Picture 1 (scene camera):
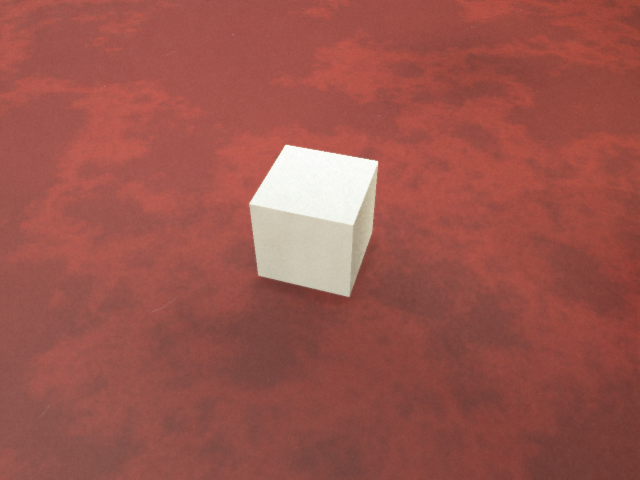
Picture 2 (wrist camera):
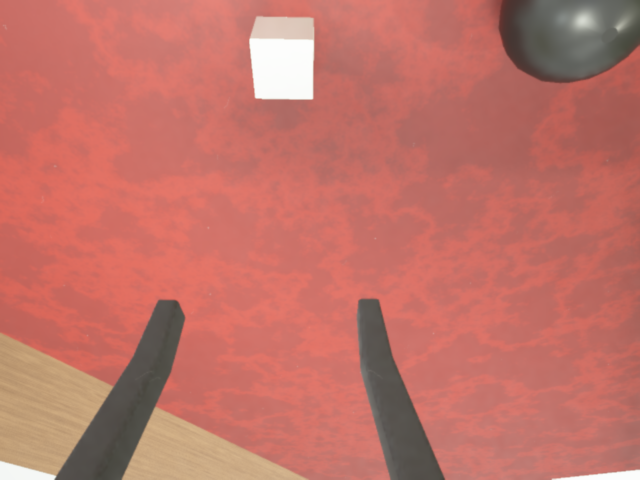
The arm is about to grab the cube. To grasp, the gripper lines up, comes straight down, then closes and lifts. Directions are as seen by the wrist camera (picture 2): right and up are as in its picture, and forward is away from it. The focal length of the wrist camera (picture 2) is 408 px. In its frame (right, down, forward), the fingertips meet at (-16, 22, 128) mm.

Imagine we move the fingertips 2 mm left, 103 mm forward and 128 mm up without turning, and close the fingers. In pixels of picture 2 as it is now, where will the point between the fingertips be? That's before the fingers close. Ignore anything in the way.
(289, 52)

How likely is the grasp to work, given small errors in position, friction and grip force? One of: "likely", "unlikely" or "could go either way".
likely

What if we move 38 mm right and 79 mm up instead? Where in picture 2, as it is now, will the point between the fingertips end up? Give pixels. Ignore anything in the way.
(391, 58)

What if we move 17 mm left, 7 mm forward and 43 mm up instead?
(221, 176)
